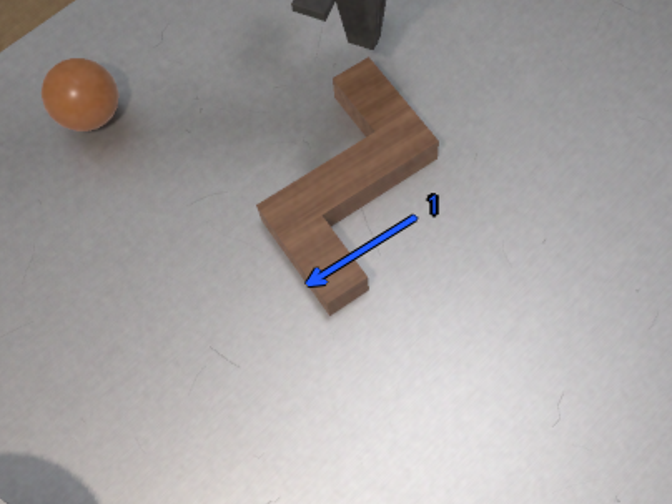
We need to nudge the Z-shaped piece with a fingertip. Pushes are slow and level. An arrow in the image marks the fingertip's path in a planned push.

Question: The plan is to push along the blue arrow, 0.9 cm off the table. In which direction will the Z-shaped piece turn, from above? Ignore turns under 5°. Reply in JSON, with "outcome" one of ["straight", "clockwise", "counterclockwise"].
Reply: {"outcome": "clockwise"}
